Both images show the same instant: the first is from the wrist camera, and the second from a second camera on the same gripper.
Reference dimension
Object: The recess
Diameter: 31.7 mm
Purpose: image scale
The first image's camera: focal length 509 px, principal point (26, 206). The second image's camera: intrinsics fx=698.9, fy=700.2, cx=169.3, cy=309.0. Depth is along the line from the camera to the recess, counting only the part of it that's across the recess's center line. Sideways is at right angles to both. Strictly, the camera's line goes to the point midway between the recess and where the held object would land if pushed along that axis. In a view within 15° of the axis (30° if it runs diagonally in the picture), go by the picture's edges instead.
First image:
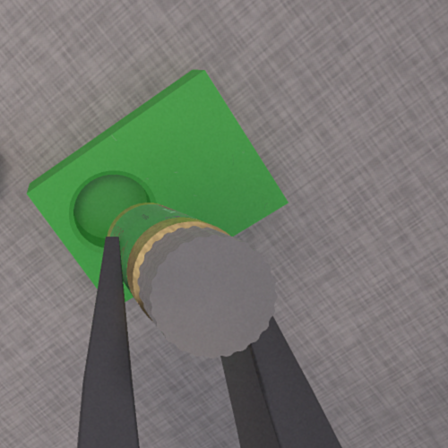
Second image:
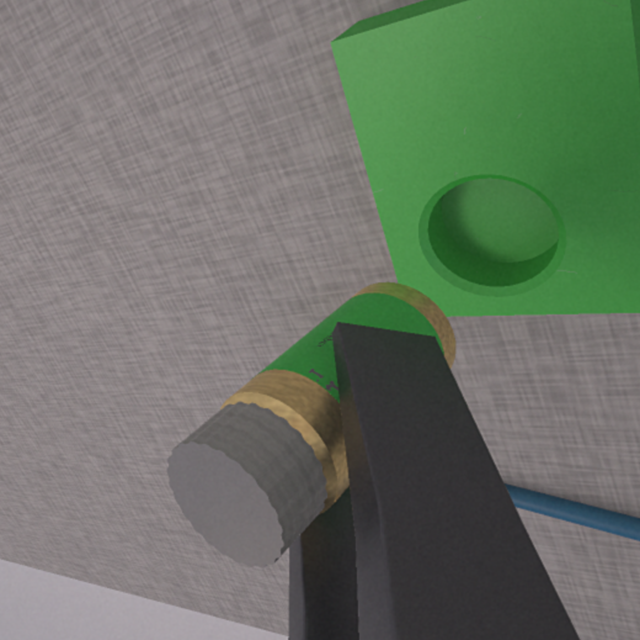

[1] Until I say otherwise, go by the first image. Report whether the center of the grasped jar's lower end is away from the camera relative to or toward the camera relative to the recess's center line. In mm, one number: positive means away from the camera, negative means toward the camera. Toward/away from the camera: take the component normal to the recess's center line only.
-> -5

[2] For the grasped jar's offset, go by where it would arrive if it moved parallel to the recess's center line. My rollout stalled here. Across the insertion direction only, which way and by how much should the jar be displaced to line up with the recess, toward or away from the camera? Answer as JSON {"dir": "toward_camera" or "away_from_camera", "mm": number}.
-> {"dir": "away_from_camera", "mm": 5}

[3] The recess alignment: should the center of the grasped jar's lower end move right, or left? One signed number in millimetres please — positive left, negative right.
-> 7

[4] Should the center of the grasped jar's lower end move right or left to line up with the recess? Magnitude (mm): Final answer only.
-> 7 mm left

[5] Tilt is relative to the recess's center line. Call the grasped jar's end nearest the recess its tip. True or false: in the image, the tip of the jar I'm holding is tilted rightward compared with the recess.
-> False

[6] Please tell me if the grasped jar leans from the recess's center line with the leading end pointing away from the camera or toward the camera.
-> away

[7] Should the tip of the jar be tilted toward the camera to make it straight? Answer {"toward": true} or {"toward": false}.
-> {"toward": true}

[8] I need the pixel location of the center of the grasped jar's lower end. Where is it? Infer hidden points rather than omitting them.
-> (145, 242)

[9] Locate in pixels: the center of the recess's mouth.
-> (112, 213)

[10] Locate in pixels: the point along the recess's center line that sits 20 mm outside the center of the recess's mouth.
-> (117, 228)

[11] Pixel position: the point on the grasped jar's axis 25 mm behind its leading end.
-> (166, 258)

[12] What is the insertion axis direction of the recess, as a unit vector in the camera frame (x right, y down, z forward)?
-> [0.07, -0.26, 0.96]

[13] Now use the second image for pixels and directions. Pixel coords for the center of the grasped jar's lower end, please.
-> (402, 331)

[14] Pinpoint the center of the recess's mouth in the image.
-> (488, 238)

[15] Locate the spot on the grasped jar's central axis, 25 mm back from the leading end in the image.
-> (339, 391)

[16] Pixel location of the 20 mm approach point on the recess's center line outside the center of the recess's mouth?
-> (467, 278)

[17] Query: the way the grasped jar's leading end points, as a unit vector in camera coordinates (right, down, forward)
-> [0.67, -0.43, 0.61]

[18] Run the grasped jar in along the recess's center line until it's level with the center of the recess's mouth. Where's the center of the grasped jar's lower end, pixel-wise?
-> (470, 212)

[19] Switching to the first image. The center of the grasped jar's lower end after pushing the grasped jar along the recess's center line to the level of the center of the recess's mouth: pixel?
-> (125, 197)
